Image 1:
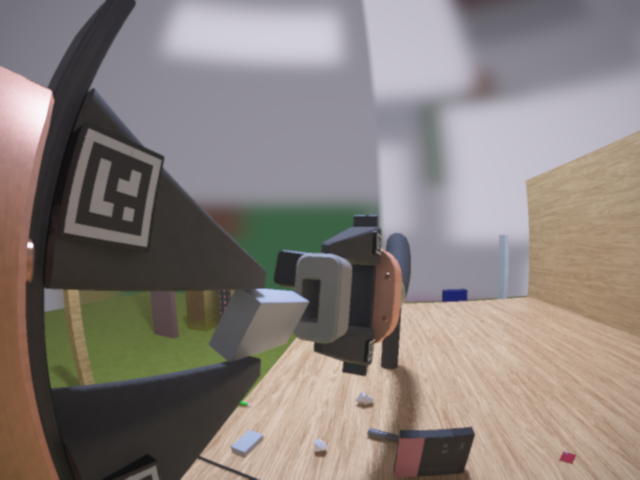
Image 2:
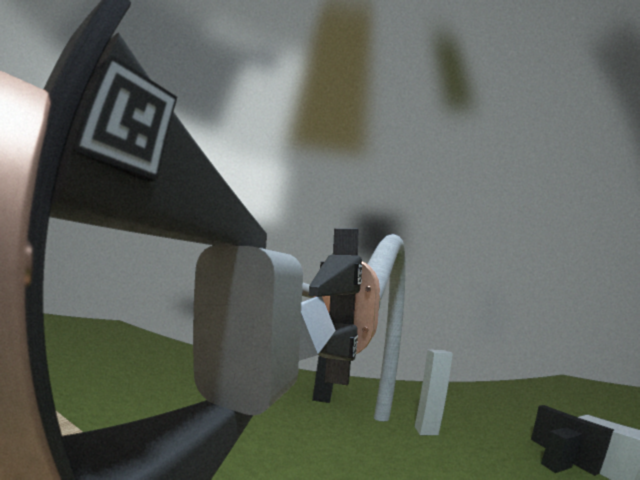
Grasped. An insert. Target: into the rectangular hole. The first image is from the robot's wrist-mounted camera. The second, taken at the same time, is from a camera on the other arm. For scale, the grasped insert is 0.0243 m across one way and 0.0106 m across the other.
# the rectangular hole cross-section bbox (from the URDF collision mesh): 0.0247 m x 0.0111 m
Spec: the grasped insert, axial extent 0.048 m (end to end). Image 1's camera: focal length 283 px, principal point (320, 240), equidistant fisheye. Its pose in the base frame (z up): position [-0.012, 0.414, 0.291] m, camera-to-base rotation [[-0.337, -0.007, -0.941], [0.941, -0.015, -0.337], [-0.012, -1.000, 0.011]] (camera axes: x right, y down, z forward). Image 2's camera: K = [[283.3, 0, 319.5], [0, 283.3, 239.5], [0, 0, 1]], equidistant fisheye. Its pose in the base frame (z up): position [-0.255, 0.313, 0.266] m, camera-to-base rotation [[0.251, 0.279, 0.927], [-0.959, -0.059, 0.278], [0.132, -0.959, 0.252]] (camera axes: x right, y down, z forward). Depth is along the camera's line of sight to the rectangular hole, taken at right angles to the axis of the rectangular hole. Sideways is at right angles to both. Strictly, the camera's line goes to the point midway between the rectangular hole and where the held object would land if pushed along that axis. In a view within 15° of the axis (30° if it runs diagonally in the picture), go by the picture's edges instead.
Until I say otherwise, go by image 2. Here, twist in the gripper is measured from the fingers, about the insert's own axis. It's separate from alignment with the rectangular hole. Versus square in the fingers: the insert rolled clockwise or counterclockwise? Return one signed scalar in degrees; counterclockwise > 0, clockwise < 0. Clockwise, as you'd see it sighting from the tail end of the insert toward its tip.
-25
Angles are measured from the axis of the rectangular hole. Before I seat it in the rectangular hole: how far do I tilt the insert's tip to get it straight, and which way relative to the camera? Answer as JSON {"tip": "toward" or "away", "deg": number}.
{"tip": "away", "deg": 2}
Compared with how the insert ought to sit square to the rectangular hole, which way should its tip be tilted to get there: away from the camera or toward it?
Away from the camera
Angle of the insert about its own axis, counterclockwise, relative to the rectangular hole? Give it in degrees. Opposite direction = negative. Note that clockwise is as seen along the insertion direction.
-24
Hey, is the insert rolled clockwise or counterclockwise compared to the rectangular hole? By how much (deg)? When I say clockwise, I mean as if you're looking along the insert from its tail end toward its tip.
24 degrees clockwise
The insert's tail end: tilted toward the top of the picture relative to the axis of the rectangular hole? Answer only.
yes
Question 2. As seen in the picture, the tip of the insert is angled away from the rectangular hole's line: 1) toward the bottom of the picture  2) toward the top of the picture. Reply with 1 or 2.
1
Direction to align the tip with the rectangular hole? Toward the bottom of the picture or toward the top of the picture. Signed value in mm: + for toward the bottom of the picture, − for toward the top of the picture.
-6.5
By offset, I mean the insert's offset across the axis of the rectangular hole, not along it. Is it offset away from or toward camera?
Away
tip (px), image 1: (288, 317)
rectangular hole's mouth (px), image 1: (309, 300)
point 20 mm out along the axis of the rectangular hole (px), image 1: (294, 302)
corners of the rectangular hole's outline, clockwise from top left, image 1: (301, 278), (320, 279), (316, 323), (298, 320)
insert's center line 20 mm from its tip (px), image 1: (270, 320)
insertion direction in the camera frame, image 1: [0.33, 0.16, 0.93]
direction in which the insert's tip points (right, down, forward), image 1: [0.28, 0.20, 0.94]
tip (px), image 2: (297, 334)
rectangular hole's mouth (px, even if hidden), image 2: (275, 327)
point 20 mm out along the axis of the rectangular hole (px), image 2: (294, 319)
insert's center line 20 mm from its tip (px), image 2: (309, 325)
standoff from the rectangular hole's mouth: 25.1 mm
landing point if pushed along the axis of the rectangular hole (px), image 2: (274, 346)
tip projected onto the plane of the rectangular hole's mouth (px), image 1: (308, 313)
